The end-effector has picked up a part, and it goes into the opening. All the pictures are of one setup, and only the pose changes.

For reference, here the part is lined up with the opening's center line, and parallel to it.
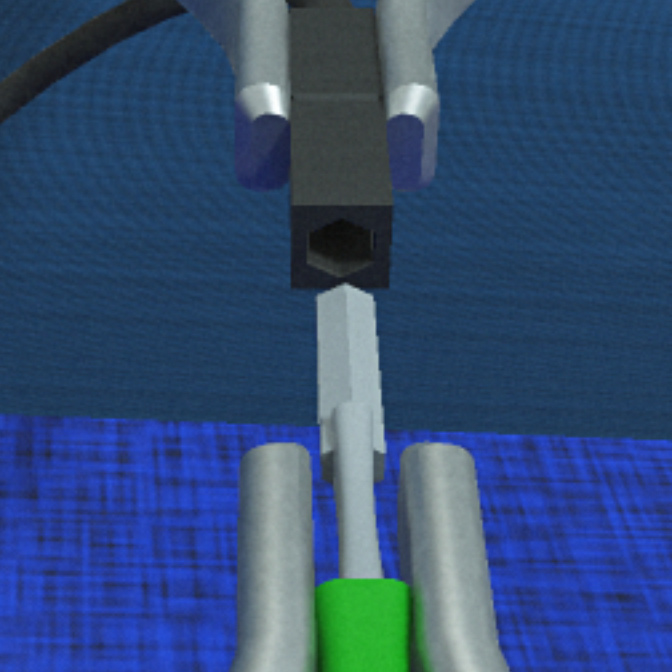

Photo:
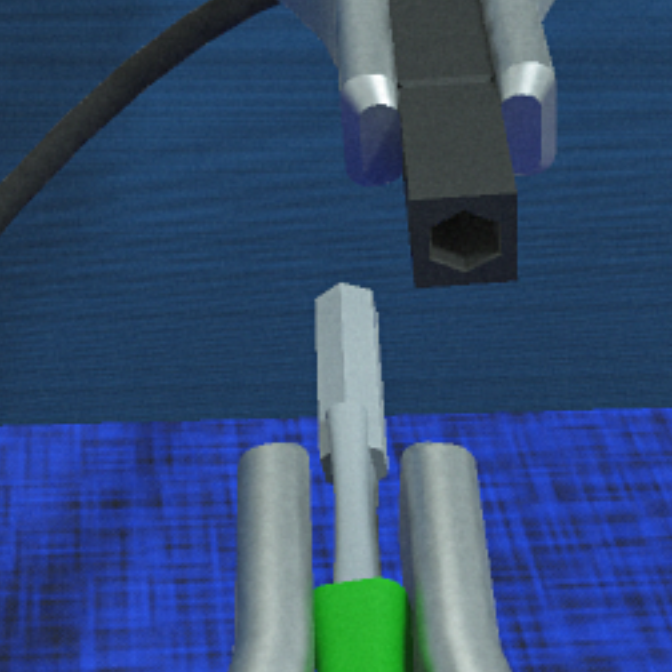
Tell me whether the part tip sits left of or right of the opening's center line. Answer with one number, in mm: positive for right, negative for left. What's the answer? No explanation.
-11
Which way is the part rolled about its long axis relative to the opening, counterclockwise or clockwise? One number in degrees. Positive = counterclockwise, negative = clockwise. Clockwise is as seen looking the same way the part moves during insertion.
+7
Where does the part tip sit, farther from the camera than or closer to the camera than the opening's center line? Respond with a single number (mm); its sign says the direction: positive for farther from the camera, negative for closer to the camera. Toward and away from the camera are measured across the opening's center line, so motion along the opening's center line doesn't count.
+4
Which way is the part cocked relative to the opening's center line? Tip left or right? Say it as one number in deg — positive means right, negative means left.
0
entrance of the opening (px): (464, 241)
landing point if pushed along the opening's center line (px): (345, 291)

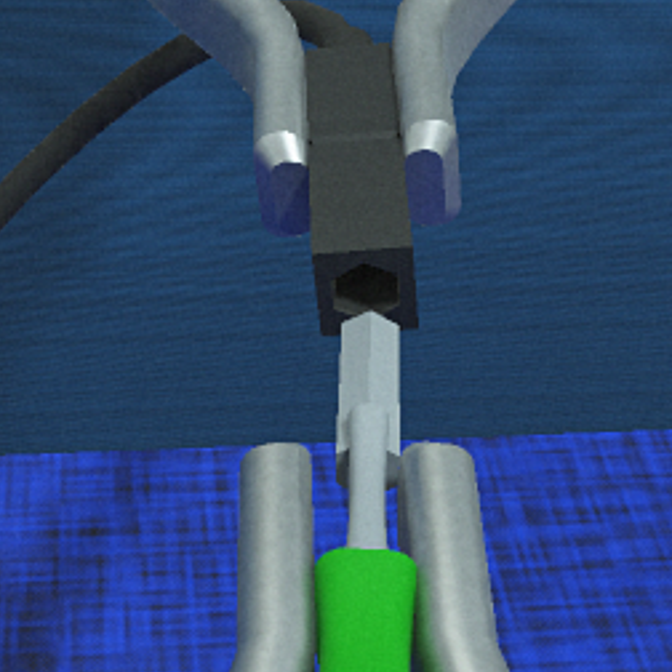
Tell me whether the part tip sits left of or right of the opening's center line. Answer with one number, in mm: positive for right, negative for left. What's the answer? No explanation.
0
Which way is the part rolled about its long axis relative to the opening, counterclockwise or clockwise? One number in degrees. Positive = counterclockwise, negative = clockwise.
-6
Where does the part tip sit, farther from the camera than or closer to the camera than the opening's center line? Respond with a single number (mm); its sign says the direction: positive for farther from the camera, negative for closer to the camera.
0
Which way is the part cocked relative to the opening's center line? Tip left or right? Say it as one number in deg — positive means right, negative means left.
+3
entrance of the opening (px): (366, 292)
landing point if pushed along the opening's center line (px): (366, 291)

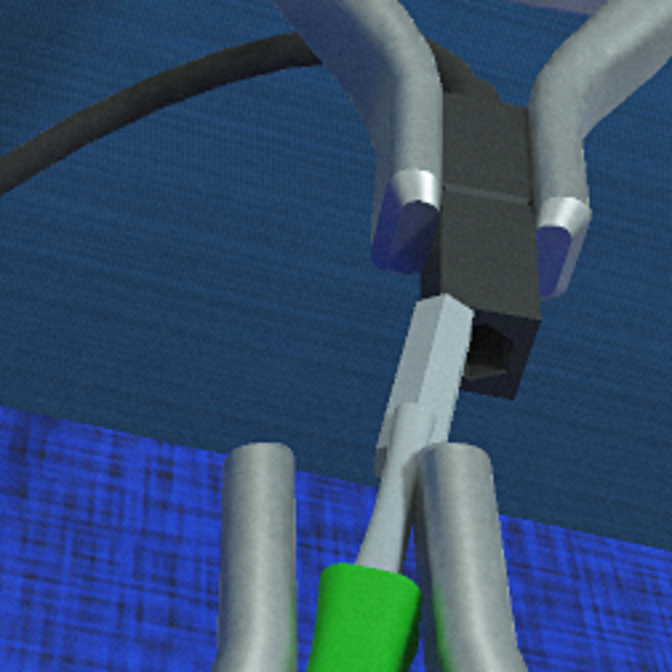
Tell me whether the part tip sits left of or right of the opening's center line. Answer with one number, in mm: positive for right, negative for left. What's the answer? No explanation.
-3
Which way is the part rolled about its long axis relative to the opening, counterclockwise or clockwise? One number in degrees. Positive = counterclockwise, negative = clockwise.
+9
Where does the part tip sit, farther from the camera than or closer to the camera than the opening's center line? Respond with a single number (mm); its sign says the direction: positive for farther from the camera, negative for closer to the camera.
-6
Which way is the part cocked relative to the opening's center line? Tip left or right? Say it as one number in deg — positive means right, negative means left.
+9
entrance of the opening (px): (478, 352)
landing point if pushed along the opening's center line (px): (444, 300)

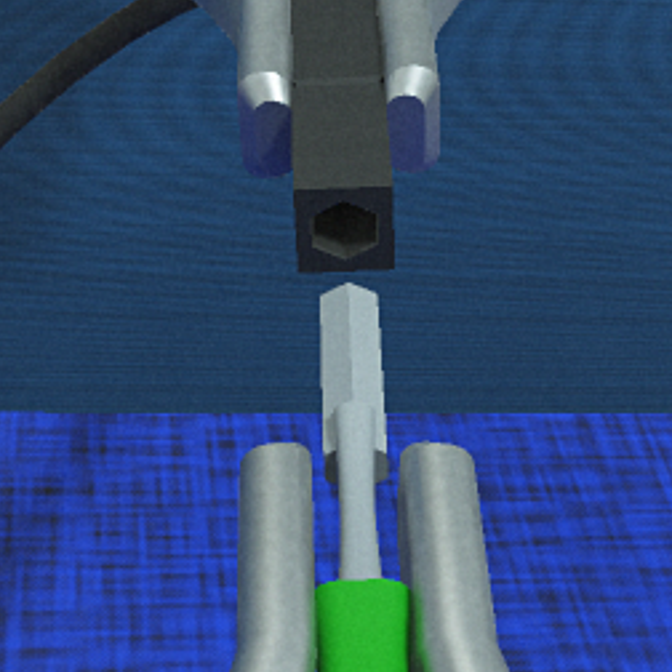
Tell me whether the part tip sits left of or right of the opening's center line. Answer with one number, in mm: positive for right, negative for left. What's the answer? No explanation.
0
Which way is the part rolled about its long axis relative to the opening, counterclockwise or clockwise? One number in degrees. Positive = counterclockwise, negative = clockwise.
0
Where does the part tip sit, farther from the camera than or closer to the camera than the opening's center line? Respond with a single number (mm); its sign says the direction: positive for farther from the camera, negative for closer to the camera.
0
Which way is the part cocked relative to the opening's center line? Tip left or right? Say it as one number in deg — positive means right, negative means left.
0
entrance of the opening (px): (344, 230)
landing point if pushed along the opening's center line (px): (345, 230)

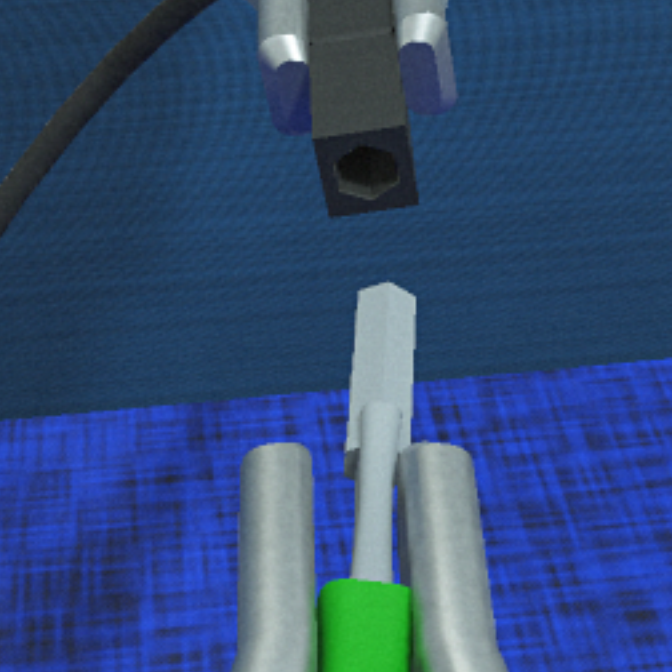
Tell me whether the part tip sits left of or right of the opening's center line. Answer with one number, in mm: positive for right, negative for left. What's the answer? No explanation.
+1
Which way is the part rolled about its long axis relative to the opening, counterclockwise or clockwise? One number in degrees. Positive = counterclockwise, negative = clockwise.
-14
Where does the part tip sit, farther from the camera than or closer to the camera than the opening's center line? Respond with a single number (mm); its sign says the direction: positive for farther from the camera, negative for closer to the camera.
-2
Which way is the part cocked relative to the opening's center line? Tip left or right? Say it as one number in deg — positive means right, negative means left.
+6
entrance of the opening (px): (366, 172)
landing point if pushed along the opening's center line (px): (373, 159)
